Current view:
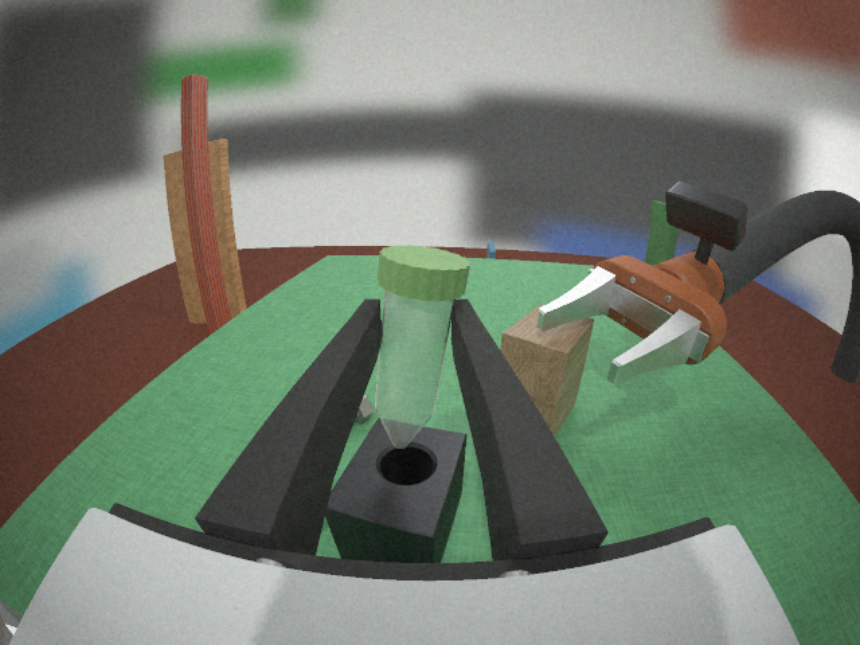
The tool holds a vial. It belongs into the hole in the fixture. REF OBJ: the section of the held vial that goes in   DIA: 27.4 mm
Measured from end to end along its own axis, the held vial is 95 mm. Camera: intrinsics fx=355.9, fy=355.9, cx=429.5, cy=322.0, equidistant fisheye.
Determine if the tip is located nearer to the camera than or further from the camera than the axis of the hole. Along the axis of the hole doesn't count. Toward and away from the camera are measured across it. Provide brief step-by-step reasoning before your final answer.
Tip at (399,444), hole at (406,462)
Gap along the axis ≈ 17.2 mm
Pushed straight in, it lands at (401,467)
Its miss has a component of 4.4 px nearer to the camera
Scale that way ≈ 1.33 px/mm
Offset = 4.4 / 1.33 = 3.3 mm
So: Nearer

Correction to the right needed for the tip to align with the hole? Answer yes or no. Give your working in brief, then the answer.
Tip at (399,444), hole at (406,462)
Gap along the axis ≈ 17.2 mm
Pushed straight in, it lands at (401,467)
Its miss has a component of 5.4 px to the left
Scale that way ≈ 1.87 px/mm
Offset = 5.4 / 1.87 = 2.9 mm
So: Yes

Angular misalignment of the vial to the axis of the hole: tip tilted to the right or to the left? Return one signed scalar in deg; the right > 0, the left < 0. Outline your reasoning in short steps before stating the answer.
Tip at (399,444)
50 mm back along its center line: (410,360)
If it were straight, that would be at (394,358)
The difference has a component of 16.4 px to the right
At about 2.35 px/mm, that's 16.4 / 2.35 = 7.0 mm
Its tail end leans asin(7.0 / 50) = 8° that way, so its tip points to the left
So: -8

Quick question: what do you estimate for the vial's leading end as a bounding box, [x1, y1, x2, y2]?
[393, 439, 406, 449]

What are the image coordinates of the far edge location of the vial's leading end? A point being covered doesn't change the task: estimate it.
(399,439)

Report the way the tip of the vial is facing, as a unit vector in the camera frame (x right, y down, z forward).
[-0.14, 0.90, 0.41]

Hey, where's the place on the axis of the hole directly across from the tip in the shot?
(405,439)
